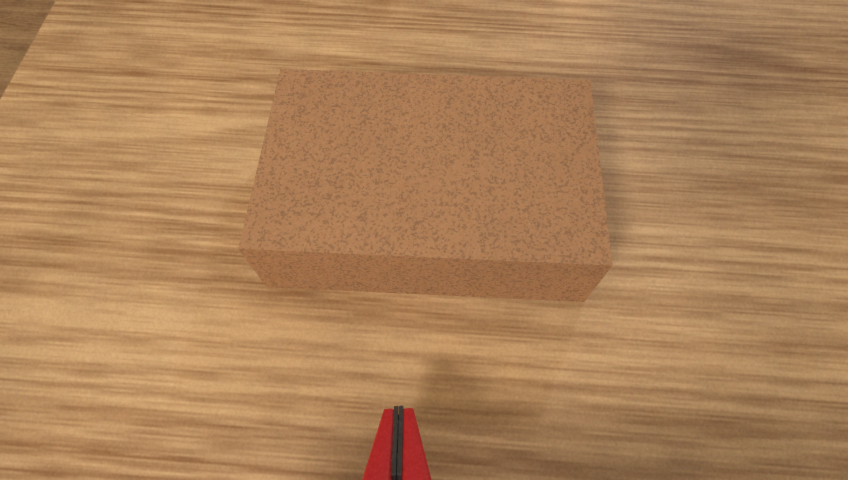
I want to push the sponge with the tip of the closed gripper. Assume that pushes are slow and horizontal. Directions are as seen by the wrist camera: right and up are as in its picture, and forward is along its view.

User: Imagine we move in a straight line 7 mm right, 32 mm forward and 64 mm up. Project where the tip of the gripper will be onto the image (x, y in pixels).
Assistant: (429, 174)

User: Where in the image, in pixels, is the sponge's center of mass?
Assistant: (429, 183)

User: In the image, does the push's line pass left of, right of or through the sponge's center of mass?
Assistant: Through it

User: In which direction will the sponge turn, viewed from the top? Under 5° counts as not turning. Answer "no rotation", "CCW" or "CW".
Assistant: no rotation
